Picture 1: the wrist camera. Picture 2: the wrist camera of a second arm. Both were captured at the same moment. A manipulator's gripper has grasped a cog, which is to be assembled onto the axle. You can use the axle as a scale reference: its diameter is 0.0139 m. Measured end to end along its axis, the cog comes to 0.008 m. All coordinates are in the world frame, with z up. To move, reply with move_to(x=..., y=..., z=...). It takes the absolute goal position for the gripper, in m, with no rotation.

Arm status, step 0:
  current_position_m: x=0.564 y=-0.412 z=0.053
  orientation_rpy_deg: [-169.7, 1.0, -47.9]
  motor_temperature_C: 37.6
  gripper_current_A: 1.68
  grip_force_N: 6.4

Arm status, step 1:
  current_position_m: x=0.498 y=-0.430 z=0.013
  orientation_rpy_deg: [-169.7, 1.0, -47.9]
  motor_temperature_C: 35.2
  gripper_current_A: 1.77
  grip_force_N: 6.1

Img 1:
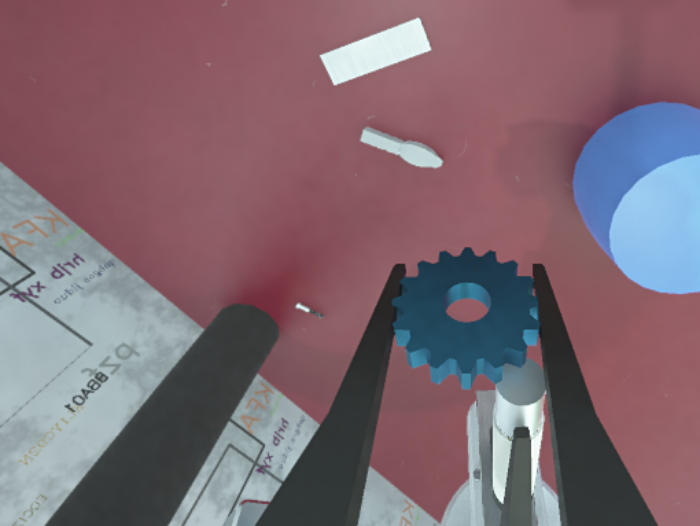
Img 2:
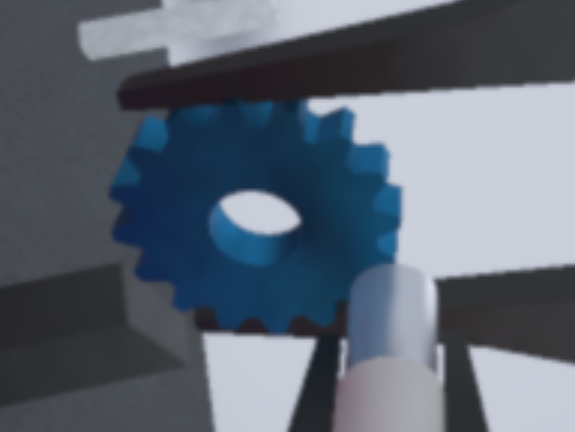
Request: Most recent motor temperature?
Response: 35.2 C
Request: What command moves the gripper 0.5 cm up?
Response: move_to(x=0.498, y=-0.430, z=0.018)
